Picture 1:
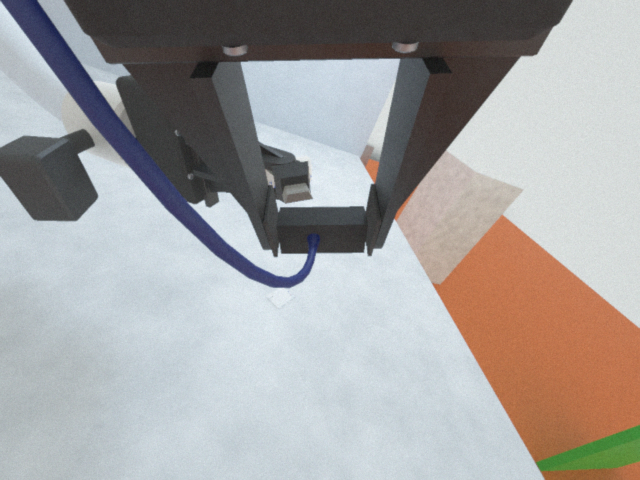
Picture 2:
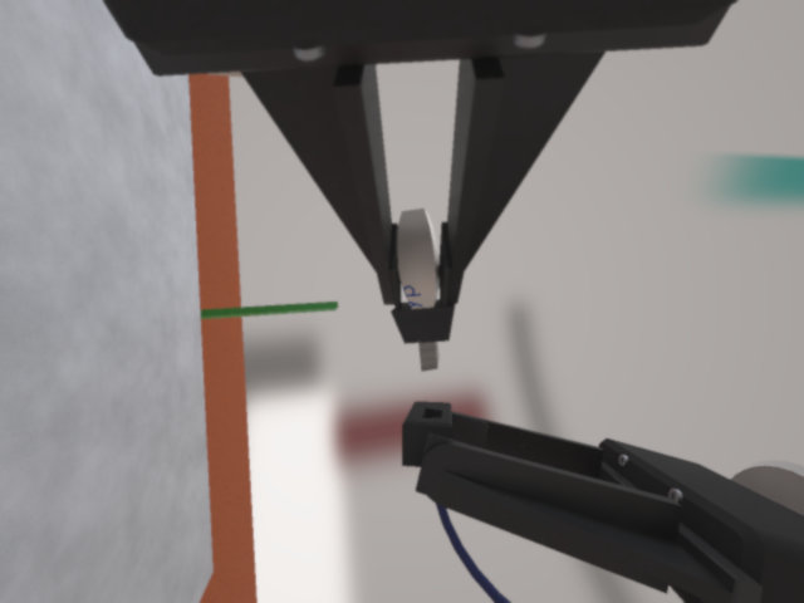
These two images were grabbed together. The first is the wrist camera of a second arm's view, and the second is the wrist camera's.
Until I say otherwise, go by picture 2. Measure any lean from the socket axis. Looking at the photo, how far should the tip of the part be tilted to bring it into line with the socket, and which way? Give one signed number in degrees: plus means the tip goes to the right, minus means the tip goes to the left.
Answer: -6°
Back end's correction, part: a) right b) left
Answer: a
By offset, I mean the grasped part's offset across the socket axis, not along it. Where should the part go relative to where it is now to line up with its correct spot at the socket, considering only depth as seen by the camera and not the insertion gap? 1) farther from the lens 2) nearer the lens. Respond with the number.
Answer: 1
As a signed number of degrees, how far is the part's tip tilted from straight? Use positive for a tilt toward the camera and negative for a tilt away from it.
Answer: -14°
